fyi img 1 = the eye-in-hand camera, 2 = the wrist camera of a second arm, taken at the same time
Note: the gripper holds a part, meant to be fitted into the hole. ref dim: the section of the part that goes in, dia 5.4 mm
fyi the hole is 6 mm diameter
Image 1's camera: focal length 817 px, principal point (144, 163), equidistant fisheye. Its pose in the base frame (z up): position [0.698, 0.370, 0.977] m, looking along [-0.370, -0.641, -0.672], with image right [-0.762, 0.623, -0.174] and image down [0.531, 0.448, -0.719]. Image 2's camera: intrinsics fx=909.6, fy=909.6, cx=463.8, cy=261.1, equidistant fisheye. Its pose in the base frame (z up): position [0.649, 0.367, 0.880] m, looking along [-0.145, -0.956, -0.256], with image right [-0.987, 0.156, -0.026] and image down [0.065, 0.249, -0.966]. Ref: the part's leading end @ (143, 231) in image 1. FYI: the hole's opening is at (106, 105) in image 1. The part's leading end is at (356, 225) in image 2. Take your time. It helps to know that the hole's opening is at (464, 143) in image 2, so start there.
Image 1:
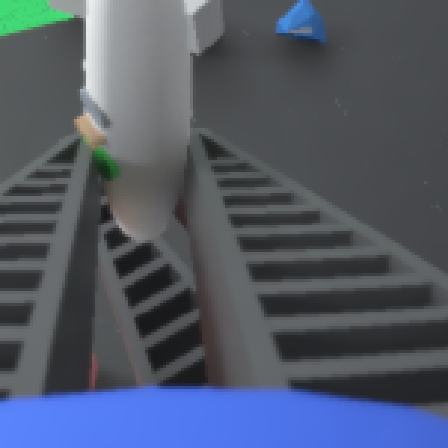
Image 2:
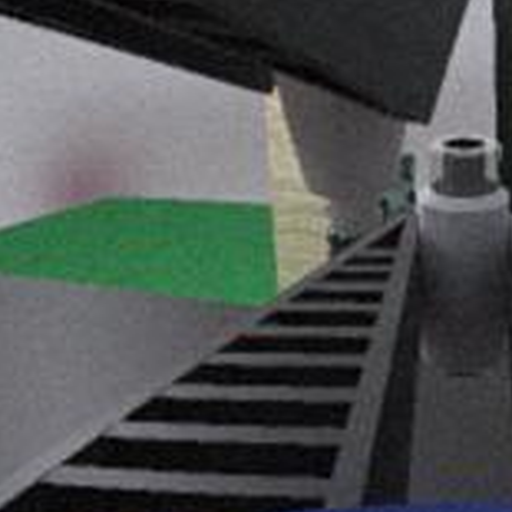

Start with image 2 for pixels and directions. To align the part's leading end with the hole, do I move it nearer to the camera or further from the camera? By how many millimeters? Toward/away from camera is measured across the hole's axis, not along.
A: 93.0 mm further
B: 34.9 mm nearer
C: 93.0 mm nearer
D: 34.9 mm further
D
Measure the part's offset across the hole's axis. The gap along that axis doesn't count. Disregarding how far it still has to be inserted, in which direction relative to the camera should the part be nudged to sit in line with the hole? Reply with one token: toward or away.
away
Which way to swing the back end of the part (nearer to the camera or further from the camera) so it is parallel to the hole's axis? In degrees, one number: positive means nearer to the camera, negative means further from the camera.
-8
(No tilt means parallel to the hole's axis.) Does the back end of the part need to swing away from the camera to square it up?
Yes
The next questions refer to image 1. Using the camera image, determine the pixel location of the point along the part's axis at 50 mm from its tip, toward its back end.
(138, 68)
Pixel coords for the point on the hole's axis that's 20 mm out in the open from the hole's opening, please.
(96, 39)
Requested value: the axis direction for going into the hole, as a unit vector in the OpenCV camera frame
[0.07, 0.64, 0.77]
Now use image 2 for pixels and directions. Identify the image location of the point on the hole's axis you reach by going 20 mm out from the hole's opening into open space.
(464, 3)
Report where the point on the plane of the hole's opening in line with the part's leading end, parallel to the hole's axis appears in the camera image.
(356, 240)
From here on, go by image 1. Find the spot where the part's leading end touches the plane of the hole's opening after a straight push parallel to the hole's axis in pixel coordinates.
(144, 236)
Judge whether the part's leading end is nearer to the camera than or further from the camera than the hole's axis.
Nearer
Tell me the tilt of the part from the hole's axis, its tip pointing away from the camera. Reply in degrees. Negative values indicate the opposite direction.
7
